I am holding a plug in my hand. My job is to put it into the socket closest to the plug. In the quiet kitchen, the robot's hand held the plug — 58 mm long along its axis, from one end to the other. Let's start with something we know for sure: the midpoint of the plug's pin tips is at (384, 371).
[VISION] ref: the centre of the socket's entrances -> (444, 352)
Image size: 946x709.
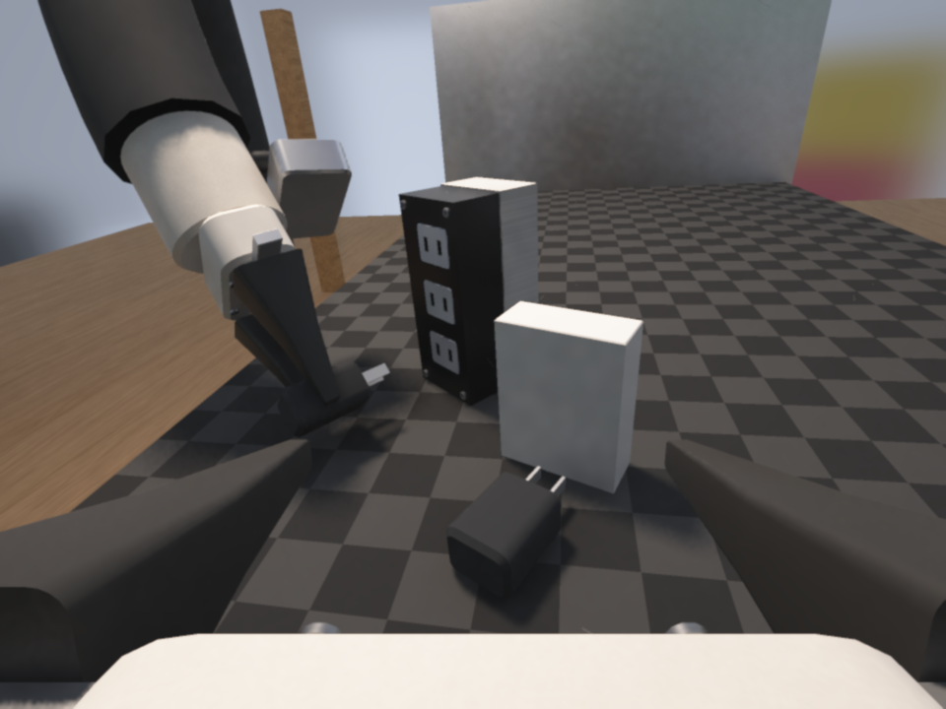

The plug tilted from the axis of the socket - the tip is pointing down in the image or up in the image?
up
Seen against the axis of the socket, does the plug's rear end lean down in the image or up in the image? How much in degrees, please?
down, 2°
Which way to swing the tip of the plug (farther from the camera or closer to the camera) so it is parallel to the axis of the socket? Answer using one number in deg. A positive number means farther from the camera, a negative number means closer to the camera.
1
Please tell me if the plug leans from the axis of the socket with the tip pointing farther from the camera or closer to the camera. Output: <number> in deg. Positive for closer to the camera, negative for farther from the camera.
1
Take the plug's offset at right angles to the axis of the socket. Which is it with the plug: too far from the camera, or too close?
Too far from the camera, 5 mm.
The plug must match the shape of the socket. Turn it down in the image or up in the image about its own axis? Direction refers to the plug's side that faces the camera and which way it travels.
down
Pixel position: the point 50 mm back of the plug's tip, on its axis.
(302, 408)
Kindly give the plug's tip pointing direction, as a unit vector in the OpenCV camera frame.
[0.75, -0.37, 0.55]
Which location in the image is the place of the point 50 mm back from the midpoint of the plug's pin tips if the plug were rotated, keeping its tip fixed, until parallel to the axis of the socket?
(301, 406)
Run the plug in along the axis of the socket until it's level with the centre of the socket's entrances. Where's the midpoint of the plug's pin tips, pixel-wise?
(438, 349)
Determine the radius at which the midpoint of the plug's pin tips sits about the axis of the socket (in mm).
6 mm
